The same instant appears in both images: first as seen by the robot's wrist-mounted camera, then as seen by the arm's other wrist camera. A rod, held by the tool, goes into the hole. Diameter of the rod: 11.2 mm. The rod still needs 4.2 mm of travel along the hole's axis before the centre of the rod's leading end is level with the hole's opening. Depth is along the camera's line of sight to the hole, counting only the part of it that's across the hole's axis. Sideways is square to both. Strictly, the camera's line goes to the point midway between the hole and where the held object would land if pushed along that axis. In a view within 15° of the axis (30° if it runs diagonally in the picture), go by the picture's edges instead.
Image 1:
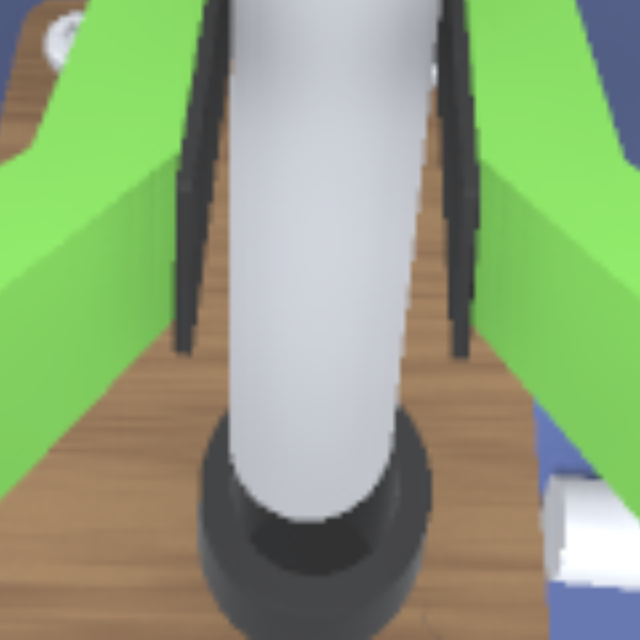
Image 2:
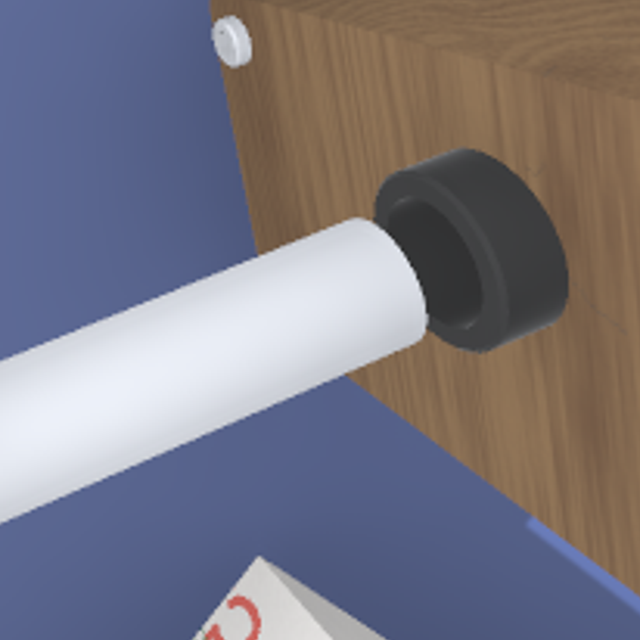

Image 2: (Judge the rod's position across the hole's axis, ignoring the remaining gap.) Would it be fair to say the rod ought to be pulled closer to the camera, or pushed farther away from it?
pulled
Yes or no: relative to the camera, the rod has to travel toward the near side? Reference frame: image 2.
Yes
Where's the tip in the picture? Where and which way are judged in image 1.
(311, 429)
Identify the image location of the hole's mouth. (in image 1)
(316, 480)
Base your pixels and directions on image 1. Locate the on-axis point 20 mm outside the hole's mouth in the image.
(332, 319)
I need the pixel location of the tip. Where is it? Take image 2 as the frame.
(380, 280)
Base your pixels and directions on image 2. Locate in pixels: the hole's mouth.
(432, 262)
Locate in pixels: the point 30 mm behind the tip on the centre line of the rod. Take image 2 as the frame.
(58, 416)
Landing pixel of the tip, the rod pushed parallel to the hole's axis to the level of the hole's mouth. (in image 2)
(423, 263)
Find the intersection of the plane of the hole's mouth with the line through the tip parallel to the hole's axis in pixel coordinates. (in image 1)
(308, 460)
